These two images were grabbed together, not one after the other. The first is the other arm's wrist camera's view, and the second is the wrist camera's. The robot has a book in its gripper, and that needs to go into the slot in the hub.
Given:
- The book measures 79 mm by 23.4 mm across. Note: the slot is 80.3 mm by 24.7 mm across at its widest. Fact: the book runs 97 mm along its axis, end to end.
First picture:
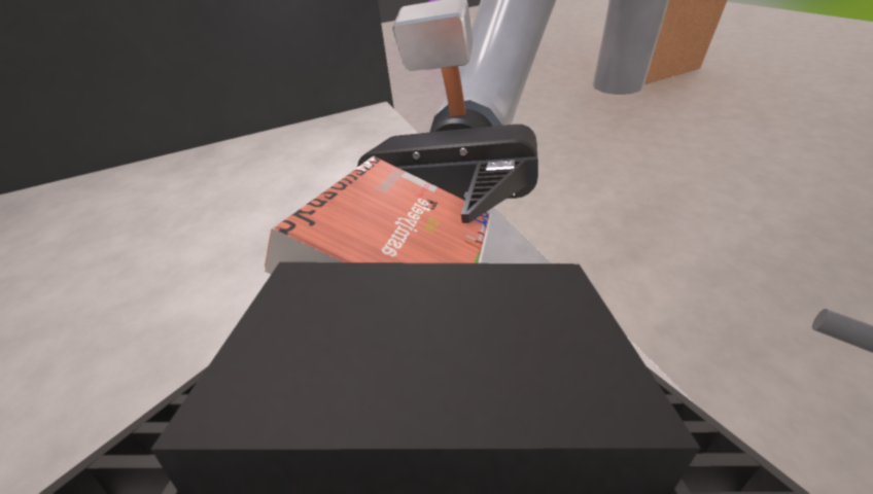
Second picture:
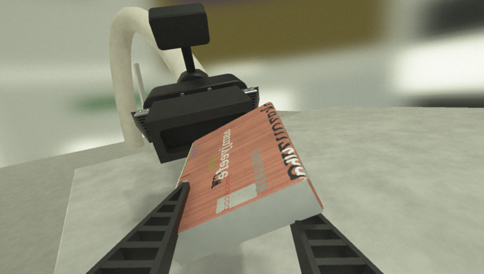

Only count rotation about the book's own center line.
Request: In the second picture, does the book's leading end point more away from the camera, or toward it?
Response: away

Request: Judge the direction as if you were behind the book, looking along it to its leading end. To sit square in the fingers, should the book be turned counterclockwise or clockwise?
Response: clockwise

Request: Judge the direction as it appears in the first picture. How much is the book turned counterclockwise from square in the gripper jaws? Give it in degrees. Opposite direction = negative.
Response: -30

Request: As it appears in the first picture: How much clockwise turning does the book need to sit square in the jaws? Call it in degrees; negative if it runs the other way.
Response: -30
